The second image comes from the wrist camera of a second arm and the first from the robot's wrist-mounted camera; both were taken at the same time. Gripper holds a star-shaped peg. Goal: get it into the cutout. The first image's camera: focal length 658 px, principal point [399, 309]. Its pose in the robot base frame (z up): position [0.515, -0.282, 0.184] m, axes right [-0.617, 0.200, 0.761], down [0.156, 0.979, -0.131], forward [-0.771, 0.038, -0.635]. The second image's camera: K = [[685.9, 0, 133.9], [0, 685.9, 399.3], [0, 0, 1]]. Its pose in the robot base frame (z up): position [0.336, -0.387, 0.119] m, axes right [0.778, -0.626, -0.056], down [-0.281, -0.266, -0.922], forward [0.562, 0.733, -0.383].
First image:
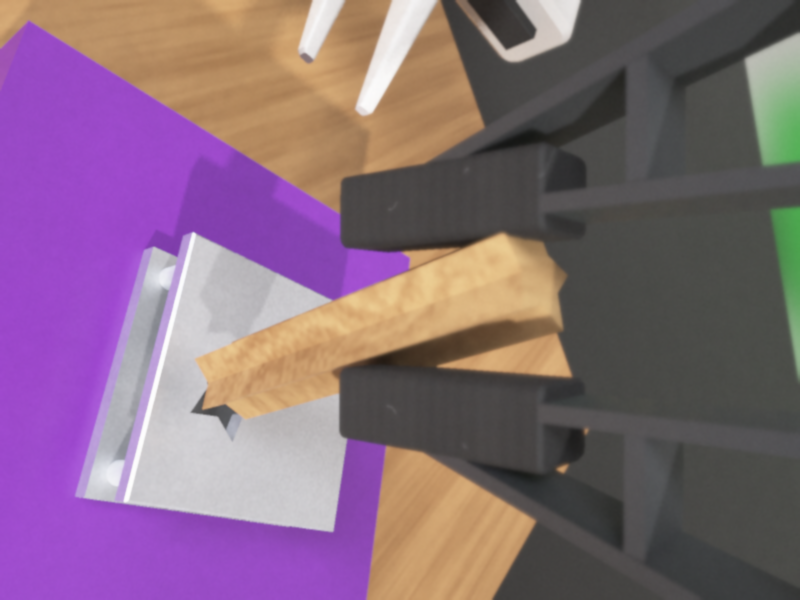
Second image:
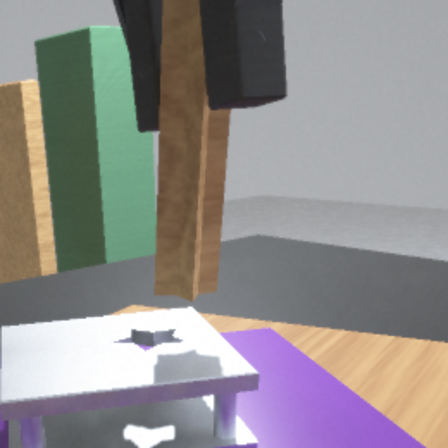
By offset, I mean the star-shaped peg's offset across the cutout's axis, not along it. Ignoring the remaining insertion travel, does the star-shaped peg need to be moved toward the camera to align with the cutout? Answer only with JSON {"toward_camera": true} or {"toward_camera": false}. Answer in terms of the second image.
{"toward_camera": true}

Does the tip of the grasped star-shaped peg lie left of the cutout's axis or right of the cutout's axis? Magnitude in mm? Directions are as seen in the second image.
8.0 mm right

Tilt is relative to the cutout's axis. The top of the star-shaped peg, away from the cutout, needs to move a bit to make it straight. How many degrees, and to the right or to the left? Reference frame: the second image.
4° to the left

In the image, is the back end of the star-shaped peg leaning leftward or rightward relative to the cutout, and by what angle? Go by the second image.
Rightward, 4°

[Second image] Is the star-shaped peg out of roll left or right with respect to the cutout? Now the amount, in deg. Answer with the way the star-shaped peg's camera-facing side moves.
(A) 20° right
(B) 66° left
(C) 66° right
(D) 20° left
A

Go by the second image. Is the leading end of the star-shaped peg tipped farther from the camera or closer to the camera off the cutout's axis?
Farther

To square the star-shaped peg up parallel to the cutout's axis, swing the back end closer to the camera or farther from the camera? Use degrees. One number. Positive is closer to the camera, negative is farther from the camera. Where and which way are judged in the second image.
-7
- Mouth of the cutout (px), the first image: [229, 393]
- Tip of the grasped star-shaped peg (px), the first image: [228, 381]
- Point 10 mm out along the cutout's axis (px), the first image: [260, 391]
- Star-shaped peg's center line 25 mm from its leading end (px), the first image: [317, 349]
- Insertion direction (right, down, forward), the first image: [-0.76, 0.13, 0.64]
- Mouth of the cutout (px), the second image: [150, 338]
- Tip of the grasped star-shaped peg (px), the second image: [183, 289]
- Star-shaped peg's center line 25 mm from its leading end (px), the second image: [188, 179]
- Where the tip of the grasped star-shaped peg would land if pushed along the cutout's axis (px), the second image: [184, 334]
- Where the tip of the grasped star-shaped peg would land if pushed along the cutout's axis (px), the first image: [195, 384]

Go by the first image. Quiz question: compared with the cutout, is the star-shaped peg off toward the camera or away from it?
Toward it

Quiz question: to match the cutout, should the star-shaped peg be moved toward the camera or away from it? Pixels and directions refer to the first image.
Away from it
